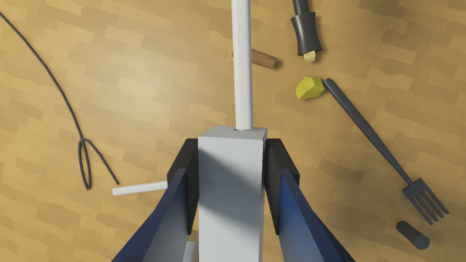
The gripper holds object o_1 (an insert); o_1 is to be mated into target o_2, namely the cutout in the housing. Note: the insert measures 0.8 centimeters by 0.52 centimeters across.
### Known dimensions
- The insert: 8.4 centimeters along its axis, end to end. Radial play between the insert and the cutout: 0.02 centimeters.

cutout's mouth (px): (242, 129)
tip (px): (244, 128)
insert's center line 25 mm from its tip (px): (243, 73)
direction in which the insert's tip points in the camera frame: [0.04, 0.98, 0.22]
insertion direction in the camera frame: [-0.02, 0.98, 0.19]
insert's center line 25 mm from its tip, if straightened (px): (245, 73)
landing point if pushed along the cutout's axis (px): (244, 130)

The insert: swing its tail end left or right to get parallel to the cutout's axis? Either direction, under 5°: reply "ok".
ok

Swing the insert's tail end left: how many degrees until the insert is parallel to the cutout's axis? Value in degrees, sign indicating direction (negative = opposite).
-3

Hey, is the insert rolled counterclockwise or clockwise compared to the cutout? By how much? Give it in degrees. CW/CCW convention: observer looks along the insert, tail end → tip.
Hard to tell from this view: somewhere between 11° clockwise and 17° counterclockwise. I'd look again from closer, or from another side.

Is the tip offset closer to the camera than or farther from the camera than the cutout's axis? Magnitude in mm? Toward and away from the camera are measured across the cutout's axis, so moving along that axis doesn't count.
Can't tell exactly from this view: somewhere between 10.0 mm closer and 2.0 mm farther. I'd look again from closer, or from another side.

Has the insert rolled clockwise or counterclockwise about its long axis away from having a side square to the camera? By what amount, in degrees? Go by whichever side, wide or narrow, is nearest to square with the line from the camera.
Can't tell exactly from this view: probably between 28° clockwise and 0°. A closer look or another angle would help.
